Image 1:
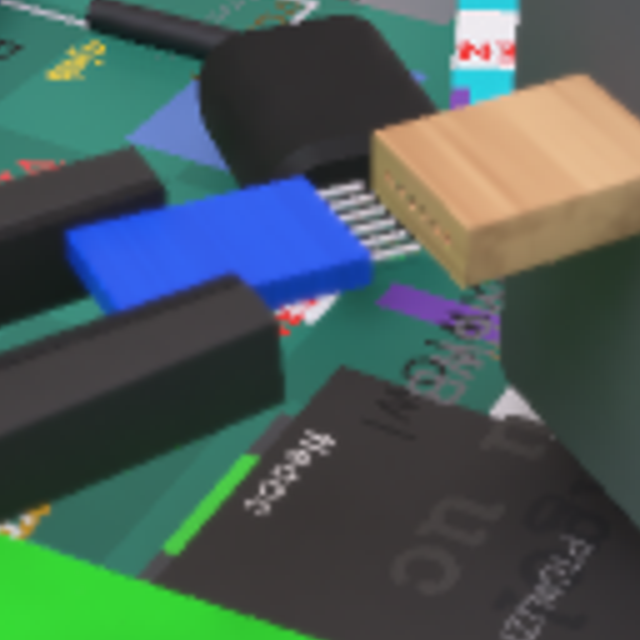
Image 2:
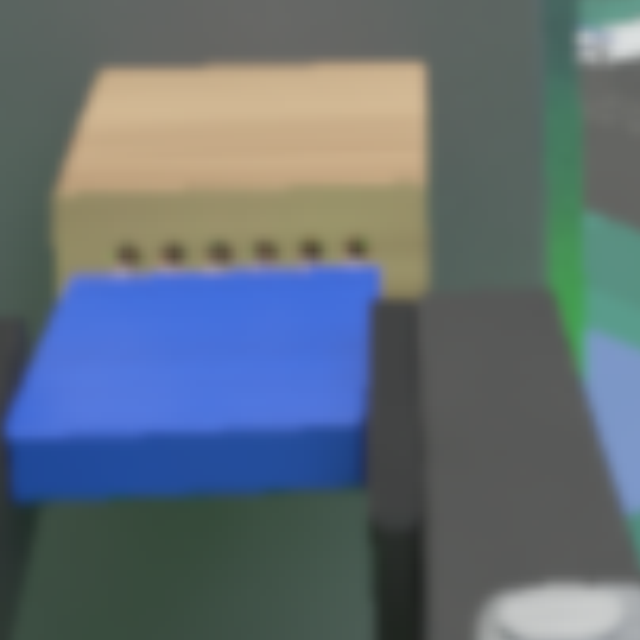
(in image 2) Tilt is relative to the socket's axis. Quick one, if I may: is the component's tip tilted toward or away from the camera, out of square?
Away
